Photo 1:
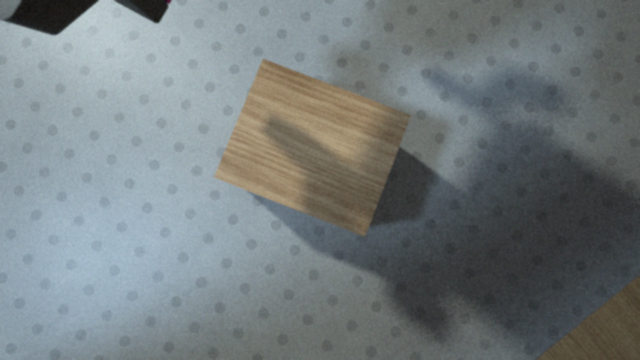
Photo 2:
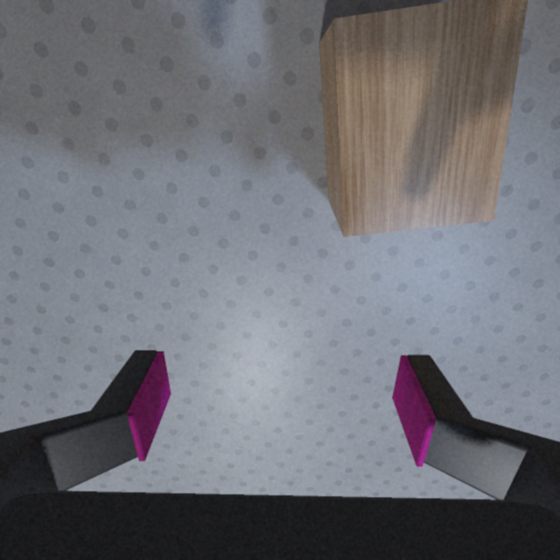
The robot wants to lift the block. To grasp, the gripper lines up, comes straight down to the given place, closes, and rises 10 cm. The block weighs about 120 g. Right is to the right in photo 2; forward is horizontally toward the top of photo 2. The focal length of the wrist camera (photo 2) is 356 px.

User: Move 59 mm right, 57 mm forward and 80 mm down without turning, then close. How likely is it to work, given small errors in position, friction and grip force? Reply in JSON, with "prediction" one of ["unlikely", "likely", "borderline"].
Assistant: {"prediction": "unlikely"}

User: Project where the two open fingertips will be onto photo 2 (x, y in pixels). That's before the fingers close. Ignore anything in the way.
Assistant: (347, 135) and (506, 137)
